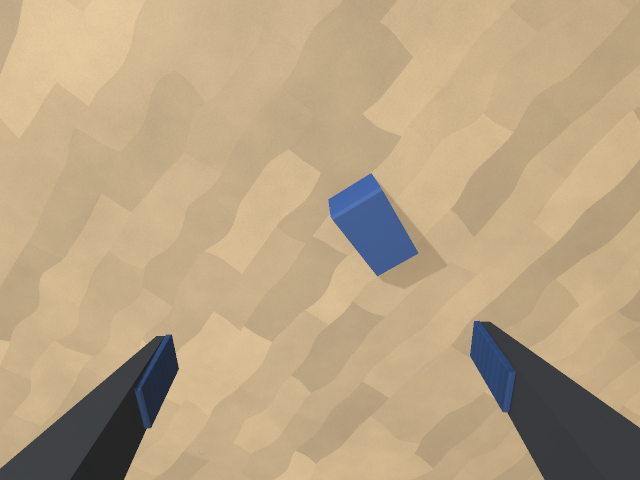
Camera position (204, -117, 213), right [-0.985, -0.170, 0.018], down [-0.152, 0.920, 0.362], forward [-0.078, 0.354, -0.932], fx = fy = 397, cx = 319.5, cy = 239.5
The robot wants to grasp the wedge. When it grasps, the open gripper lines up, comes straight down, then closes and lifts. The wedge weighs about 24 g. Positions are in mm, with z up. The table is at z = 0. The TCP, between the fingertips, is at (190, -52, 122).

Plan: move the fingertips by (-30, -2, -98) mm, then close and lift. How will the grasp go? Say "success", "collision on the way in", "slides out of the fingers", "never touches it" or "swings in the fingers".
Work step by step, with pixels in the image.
Open fingertips: (296, 235) and (456, 228)
Their height above the table: 23 mm
Way in: clear.
The fingers overlap it by 5 mm from their tips.
They meet a corner or a slope.
That's too steep for friction to hold.
Answer: slides out of the fingers
